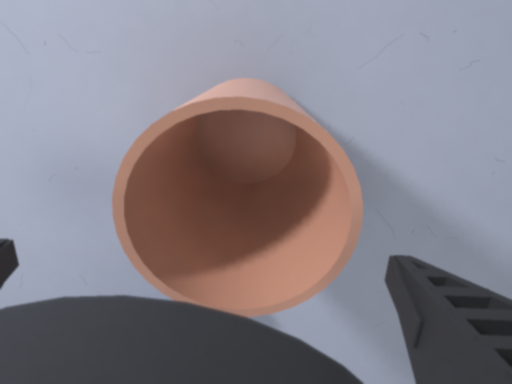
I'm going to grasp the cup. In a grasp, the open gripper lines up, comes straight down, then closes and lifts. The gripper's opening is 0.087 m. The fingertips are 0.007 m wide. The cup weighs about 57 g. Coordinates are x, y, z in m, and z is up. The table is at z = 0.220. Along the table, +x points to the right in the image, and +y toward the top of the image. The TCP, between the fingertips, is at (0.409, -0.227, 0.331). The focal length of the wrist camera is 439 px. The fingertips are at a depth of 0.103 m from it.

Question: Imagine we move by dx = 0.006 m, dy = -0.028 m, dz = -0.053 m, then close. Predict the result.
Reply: It's held firmly, and lifts cleanly.

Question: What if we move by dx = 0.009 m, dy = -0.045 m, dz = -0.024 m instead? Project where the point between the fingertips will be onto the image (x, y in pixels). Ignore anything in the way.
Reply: (244, 331)

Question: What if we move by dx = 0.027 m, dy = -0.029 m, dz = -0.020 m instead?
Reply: (304, 301)

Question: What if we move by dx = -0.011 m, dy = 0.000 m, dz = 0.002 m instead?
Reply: (151, 264)

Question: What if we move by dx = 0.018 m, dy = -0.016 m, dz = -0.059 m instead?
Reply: (271, 203)

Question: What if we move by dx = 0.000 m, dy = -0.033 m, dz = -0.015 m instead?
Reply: (214, 322)

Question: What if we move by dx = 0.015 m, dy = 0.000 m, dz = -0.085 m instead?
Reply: (265, 140)

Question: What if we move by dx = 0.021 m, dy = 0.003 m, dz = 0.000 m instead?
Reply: (291, 248)
